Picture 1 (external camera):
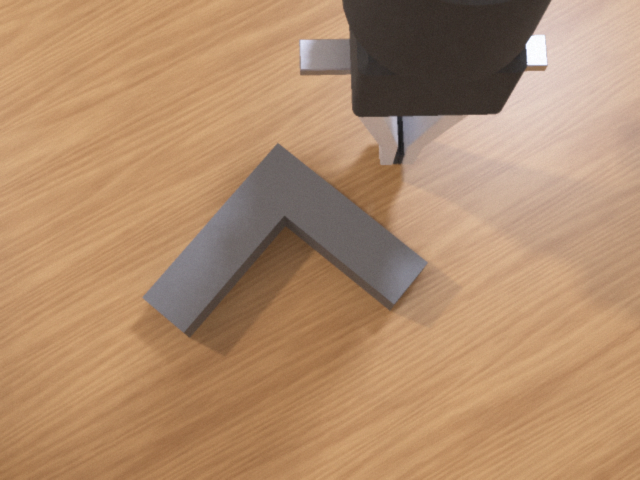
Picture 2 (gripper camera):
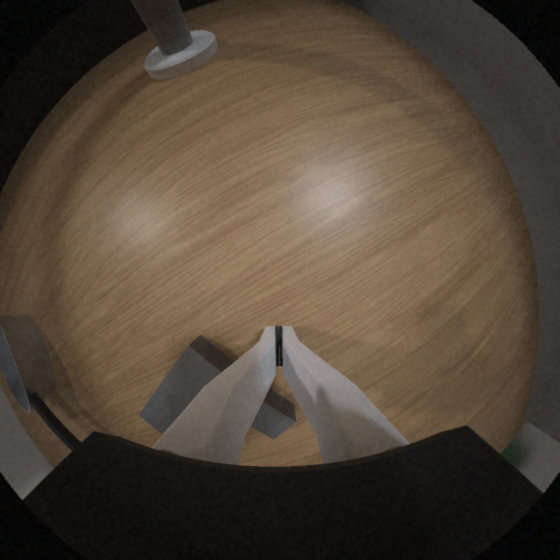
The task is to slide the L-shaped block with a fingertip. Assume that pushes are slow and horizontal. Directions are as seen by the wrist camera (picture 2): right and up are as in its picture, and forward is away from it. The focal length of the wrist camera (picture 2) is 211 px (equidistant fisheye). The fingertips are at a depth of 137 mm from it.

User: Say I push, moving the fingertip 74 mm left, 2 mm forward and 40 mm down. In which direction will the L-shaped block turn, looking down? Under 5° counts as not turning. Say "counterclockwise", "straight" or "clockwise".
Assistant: counterclockwise

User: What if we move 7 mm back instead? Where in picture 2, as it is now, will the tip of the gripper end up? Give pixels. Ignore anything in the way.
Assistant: [278, 344]
